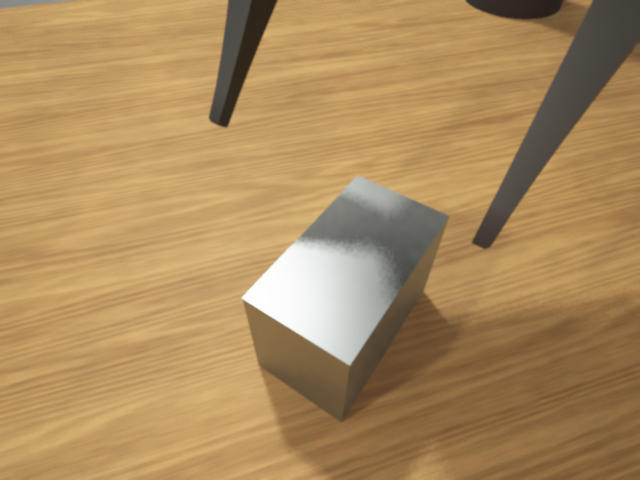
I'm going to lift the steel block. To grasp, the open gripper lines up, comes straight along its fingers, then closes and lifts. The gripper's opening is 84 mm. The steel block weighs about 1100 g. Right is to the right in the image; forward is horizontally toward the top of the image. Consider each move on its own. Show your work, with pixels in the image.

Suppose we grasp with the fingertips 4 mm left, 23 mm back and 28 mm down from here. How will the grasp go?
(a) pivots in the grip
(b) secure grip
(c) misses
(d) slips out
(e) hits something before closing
Open fingertips: (213, 236) and (446, 375)
Their height above the table: 54 mm
Way in: clear.
Between the pads: nothing. They close 3 mm short of it.
Answer: c

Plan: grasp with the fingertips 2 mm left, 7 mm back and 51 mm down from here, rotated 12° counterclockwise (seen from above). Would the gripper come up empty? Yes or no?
Open fingertips: (223, 260) and (437, 337)
Their height above the table: 30 mm
Way in: clear.
The fingers overlap it by 27 mm from their tips.
Width at the pads: 40 mm
Once gripped, the pads press on it about 5° from head-on.
Weight: about 1100 g
Center of mass: (349, 293)
The pads can hold that.
Answer: No

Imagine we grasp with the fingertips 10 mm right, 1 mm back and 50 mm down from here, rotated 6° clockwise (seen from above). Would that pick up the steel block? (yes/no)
Open fingertips: (273, 226) and (454, 351)
Their height above the table: 31 mm
Way in: clear.
The fingers overlap it by 26 mm from their tips.
Width at the pads: 41 mm
Once gripped, the pads press on it about 5° from head-on.
Weight: about 1100 g
Center of mass: (349, 293)
The pads can hold that.
Answer: yes

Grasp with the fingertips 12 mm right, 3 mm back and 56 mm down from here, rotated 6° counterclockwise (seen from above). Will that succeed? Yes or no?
Open fingertips: (265, 251) and (466, 342)
Their height above the table: 26 mm
Way in: clear.
The fingers overlap it by 33 mm from their tips.
Width at the pads: 41 mm
Once gripped, the pads press on it about 5° from head-on.
Weight: about 1100 g
Center of mass: (349, 293)
The pads can hold that.
Answer: Yes

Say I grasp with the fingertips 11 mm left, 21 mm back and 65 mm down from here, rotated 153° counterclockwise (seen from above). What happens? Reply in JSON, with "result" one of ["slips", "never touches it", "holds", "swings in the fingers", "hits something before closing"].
Open fingertips: (254, 266) and (357, 457)
Their height above the table: 17 mm
Way in: clear.
The fingers overlap it by 25 mm from their tips.
They meet a corner or a slope.
That's too steep for friction to hold.
Answer: {"result": "slips"}
